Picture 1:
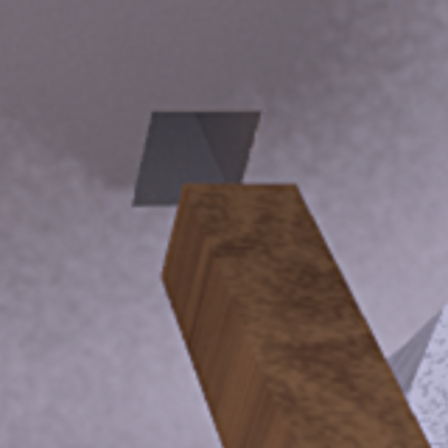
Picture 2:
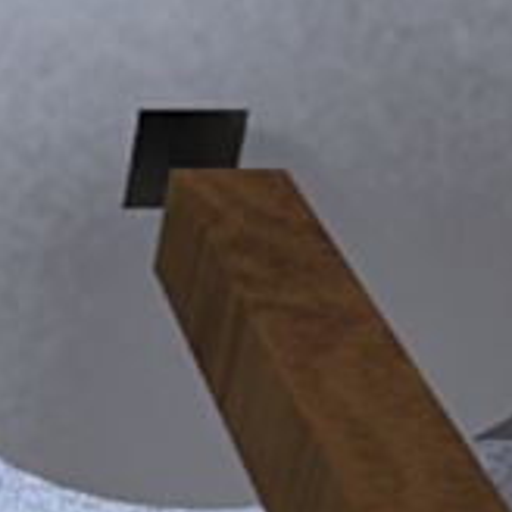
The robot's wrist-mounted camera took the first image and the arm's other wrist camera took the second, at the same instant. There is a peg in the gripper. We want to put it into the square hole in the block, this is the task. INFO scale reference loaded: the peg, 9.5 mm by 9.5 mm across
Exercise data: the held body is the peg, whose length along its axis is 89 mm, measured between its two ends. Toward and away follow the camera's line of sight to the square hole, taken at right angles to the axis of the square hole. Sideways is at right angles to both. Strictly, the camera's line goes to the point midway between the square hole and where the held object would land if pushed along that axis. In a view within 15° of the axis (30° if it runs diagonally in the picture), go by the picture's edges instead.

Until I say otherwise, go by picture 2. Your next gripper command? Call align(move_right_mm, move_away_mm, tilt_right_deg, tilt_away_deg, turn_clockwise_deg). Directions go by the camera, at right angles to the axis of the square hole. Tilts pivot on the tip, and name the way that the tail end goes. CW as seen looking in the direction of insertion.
align(0.0, 0.1, 0, 0, 0)

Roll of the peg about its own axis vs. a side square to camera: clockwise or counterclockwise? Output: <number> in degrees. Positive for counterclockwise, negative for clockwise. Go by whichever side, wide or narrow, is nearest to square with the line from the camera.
-34
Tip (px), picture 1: (226, 231)
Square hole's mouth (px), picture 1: (195, 160)
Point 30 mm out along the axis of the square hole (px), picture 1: (282, 363)
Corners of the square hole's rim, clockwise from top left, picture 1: (153, 112), (261, 112), (235, 206), (132, 206)
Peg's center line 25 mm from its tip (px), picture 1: (307, 418)
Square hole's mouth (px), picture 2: (185, 160)
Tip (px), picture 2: (217, 219)
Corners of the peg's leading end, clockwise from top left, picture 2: (171, 168), (285, 168), (262, 268), (152, 268)
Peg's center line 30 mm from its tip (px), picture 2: (330, 422)
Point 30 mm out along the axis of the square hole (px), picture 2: (283, 335)
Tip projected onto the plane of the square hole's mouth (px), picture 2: (184, 159)
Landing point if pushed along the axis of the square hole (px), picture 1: (196, 161)
